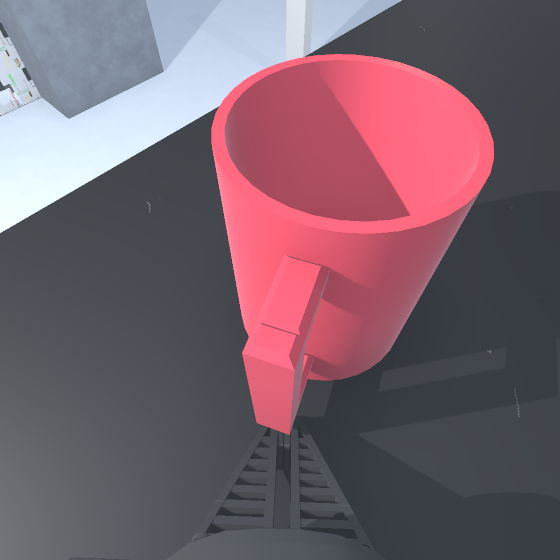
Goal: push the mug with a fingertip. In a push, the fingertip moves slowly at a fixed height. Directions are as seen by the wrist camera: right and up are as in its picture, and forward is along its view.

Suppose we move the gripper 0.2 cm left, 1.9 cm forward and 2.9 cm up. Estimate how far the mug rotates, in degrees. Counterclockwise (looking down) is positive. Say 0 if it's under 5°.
-13

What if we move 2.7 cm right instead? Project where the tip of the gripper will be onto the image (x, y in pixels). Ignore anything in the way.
(354, 427)

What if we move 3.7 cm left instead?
(186, 427)

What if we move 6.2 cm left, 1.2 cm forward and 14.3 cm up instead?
(131, 67)
